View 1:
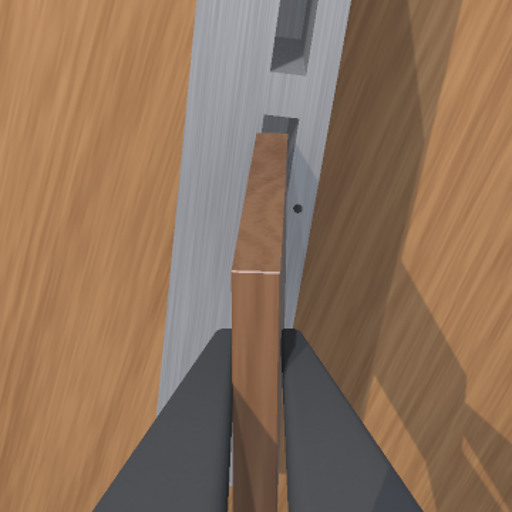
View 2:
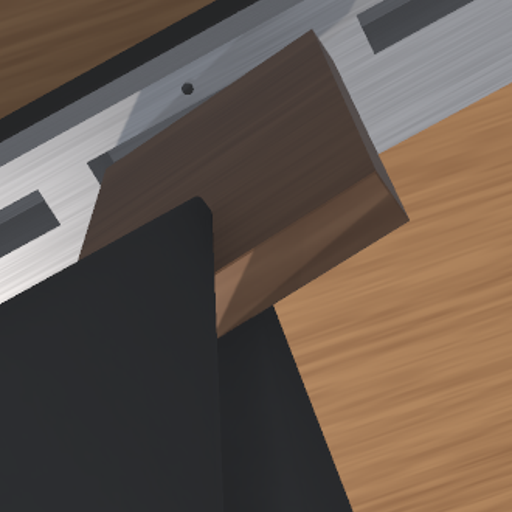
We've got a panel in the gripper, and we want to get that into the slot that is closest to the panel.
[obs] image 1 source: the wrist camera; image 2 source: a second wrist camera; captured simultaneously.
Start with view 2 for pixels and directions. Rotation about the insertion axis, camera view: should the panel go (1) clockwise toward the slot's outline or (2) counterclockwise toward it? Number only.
1
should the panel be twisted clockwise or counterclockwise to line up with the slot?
clockwise
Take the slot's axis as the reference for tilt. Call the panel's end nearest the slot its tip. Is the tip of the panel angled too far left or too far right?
Too far right
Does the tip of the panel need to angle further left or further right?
Further left
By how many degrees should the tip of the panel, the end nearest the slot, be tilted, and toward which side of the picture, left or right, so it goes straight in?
4° to the left
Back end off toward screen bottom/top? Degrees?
Toward screen bottom, 6°
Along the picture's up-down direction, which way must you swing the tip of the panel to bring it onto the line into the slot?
Downward
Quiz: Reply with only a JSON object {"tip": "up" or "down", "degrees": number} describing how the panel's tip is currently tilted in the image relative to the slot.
{"tip": "up", "degrees": 6}
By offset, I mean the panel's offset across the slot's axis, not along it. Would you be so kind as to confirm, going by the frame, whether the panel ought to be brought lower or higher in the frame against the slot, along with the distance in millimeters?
Lower, 1.9 mm
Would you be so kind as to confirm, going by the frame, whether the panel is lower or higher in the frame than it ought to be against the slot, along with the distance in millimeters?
Higher, 1.9 mm
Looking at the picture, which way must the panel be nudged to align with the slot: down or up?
Down
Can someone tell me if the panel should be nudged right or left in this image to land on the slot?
It should be nudged left.
